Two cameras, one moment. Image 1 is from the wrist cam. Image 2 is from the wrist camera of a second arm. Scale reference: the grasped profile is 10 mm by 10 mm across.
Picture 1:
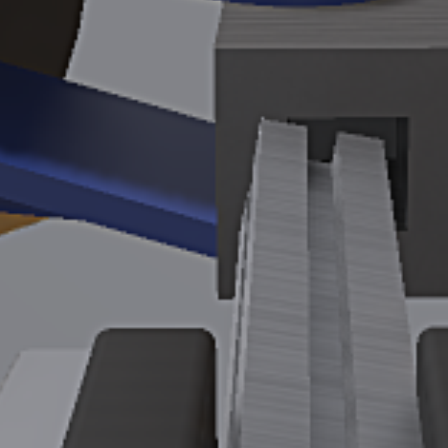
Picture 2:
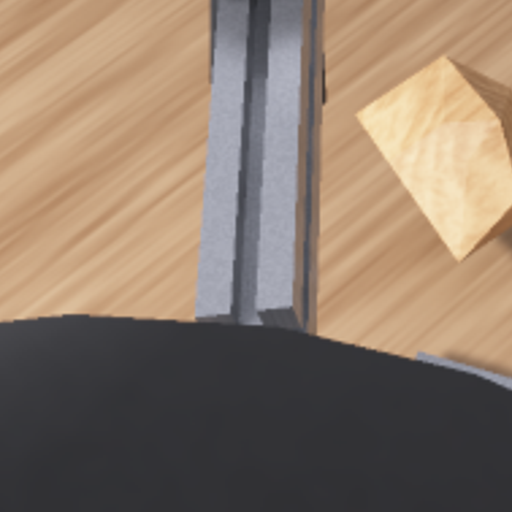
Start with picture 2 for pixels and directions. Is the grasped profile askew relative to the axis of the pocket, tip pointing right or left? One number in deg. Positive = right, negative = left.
-2
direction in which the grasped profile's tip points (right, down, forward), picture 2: [0.03, 0.88, -0.48]
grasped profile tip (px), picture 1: (311, 186)
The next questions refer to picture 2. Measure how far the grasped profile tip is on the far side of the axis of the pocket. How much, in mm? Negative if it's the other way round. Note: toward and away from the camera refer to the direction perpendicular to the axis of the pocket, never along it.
-3.0
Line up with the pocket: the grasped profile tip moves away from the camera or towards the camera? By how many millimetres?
away, 3.0 mm
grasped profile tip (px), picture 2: (256, 339)
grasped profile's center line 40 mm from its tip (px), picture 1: (315, 427)
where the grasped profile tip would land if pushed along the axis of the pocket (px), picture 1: (311, 157)
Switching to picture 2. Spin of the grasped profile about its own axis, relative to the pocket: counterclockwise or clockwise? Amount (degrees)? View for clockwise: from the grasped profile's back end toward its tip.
clockwise, 11°
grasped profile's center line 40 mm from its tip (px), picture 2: (270, 53)
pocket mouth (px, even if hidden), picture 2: (275, 418)
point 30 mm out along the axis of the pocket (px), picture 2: (276, 188)
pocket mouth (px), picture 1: (347, 175)
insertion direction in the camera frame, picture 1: [-0.01, -0.21, 0.98]
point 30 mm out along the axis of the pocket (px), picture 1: (357, 316)
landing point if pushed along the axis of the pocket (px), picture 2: (255, 403)
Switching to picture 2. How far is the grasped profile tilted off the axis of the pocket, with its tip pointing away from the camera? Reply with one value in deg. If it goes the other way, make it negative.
0
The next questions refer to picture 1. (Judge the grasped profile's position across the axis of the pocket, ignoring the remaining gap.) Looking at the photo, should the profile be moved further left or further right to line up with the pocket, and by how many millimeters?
Further right, 3.1 mm
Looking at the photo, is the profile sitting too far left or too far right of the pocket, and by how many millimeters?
Too far left, 3.1 mm
